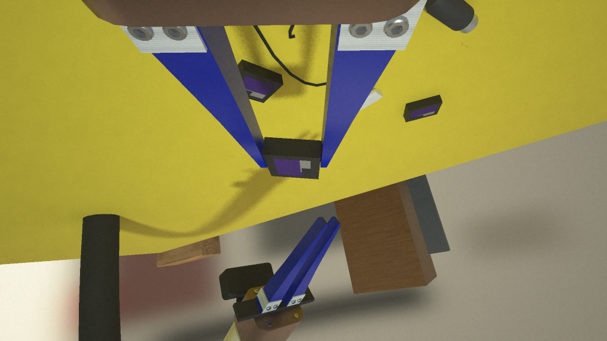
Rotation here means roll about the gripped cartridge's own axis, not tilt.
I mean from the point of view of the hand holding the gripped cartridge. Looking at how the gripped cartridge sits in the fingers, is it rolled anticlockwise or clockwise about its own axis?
Clockwise
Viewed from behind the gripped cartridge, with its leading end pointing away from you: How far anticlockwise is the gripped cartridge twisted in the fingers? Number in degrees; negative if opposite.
-4.3
